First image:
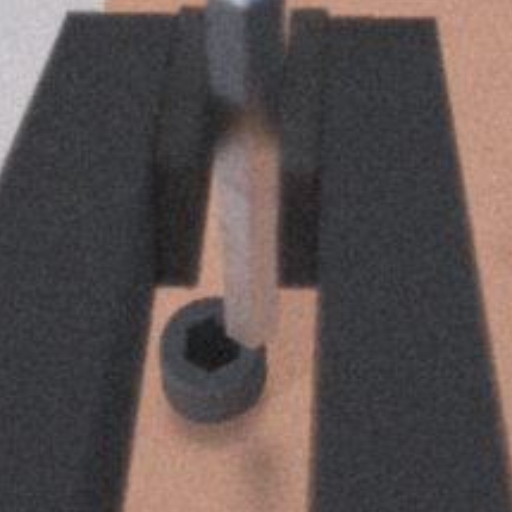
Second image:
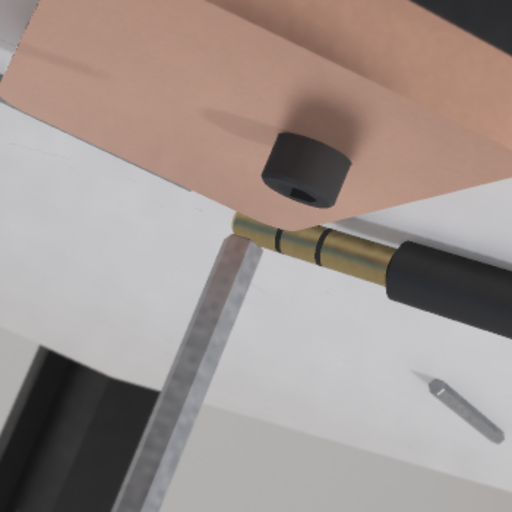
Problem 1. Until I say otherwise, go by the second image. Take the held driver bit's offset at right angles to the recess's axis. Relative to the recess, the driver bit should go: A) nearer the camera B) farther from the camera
B
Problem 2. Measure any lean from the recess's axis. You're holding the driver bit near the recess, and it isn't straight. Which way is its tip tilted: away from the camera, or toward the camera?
away
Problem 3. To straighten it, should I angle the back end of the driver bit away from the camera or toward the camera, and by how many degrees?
Away from the camera, 10 degrees
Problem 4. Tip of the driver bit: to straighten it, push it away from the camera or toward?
Toward
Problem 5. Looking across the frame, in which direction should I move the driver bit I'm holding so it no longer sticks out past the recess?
To the right.
